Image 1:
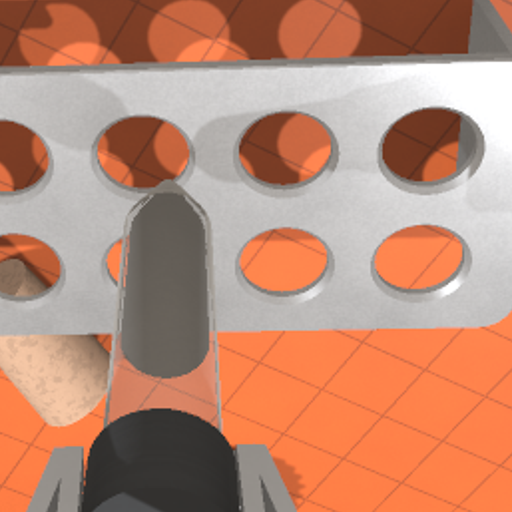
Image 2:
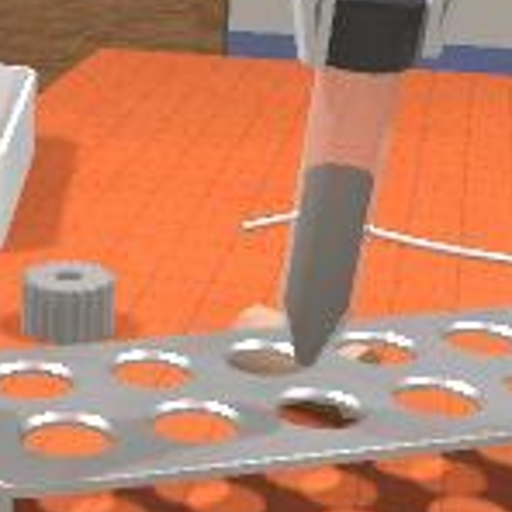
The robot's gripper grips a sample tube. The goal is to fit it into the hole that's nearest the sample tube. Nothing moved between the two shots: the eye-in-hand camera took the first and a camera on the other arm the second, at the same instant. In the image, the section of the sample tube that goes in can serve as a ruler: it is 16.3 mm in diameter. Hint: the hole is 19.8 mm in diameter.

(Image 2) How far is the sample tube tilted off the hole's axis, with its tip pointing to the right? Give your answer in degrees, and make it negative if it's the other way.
-3
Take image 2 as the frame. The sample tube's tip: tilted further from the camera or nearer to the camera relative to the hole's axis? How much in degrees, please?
Further, 6°
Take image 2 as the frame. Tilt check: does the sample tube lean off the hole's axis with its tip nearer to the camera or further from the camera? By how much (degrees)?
Further, 6°
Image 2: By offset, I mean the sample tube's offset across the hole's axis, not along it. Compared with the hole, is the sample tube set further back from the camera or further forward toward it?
Further forward
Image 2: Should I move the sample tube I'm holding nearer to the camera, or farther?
I should move it farther.
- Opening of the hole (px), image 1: [142, 159]
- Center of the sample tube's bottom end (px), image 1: [168, 188]
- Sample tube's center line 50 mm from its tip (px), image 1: [164, 368]
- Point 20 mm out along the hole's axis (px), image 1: [139, 221]
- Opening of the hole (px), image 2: [318, 408]
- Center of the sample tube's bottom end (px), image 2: [304, 365]
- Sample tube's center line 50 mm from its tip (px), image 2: [344, 148]
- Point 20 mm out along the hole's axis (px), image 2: [329, 326]
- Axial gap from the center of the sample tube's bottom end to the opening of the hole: 11.6 mm
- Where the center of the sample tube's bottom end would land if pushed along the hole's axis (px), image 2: [297, 412]
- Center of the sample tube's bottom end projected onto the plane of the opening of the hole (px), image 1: [169, 153]
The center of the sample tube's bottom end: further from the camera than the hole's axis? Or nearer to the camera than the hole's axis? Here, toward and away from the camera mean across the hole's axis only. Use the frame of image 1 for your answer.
Nearer
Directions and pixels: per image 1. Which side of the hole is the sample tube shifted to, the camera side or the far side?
The camera side, 1.6 mm.
